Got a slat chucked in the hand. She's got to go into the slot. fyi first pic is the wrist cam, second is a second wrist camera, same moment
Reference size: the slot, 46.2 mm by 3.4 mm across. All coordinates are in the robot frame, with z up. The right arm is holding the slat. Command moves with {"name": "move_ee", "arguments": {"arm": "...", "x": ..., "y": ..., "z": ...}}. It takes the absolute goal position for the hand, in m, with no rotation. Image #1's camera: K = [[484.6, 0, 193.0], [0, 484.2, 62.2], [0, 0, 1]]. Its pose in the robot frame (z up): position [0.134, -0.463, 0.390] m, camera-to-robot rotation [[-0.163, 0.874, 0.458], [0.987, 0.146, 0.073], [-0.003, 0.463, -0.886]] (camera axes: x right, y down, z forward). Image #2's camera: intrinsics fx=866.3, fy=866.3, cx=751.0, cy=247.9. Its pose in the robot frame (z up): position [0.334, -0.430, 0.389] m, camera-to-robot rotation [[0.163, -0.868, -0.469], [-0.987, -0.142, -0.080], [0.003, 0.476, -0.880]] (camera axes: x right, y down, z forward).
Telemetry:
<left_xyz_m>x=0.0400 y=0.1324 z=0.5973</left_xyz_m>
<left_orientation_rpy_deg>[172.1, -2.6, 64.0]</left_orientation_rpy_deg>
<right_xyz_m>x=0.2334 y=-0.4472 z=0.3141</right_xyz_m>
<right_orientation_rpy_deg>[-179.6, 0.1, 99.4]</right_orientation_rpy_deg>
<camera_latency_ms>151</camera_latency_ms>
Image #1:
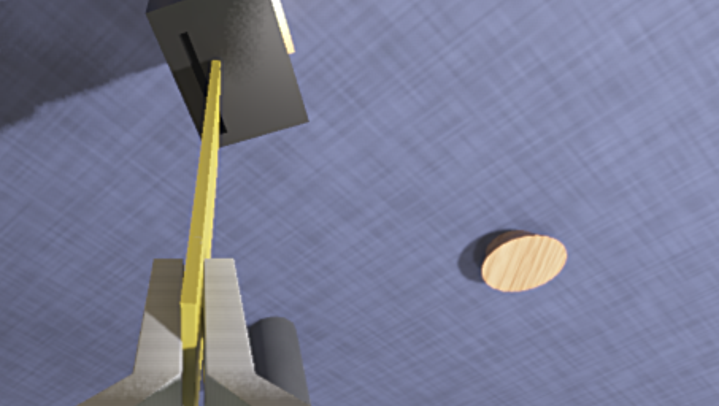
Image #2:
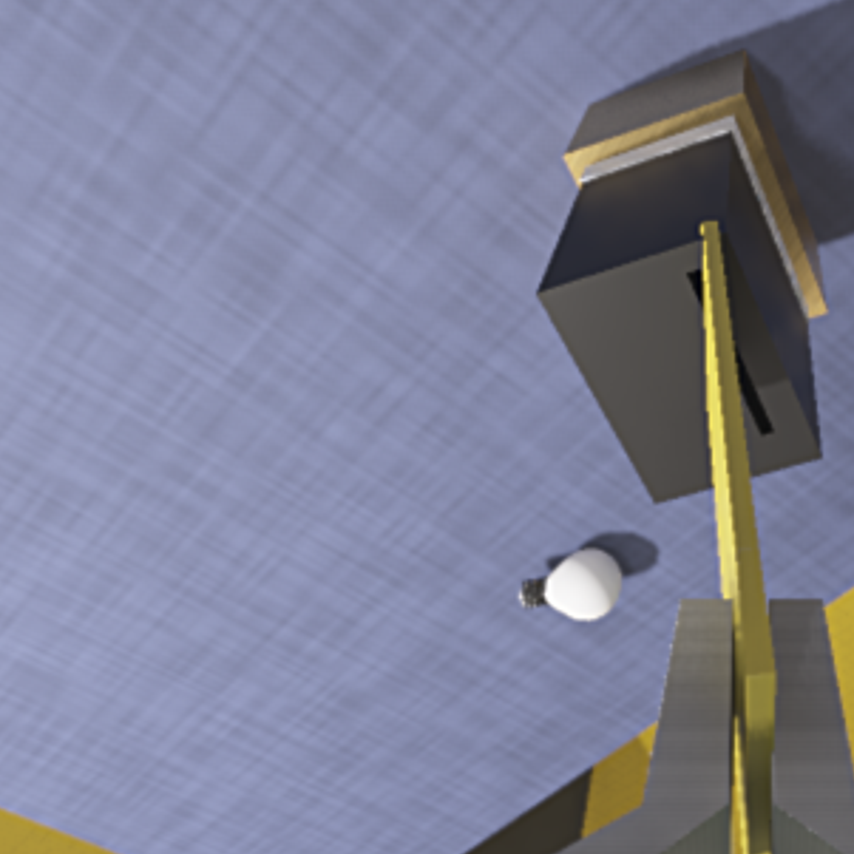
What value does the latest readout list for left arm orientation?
[172.1, -2.6, 64.0]
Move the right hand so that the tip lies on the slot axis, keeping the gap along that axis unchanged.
{"name": "move_ee", "arguments": {"arm": "right", "x": 0.2230, "y": -0.4531, "z": 0.3141}}
